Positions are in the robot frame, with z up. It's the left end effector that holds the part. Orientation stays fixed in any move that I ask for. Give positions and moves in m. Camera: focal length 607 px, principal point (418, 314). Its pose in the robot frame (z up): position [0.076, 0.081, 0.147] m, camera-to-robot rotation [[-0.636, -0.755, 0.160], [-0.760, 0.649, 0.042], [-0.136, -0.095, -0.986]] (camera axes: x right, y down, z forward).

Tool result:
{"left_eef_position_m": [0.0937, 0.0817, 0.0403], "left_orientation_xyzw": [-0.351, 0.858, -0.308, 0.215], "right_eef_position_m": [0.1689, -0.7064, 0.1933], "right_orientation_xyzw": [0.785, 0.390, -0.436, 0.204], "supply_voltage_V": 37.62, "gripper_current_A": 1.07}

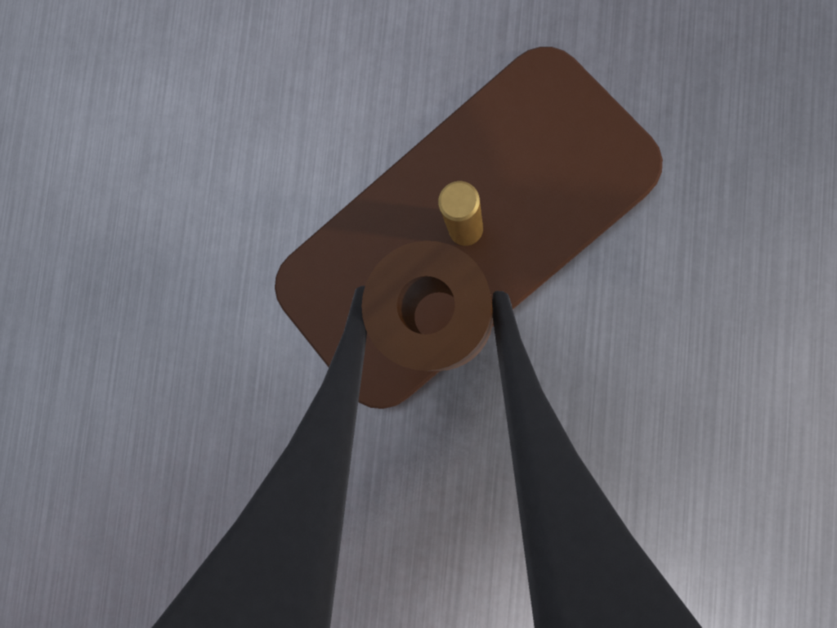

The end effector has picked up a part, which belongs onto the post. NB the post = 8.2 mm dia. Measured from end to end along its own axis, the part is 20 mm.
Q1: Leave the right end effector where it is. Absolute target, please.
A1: [0.1689, -0.7064, 0.1933]
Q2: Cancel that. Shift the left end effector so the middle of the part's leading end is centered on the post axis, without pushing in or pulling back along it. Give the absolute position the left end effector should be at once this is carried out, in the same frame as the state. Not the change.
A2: [0.1091, 0.0638, 0.0403]
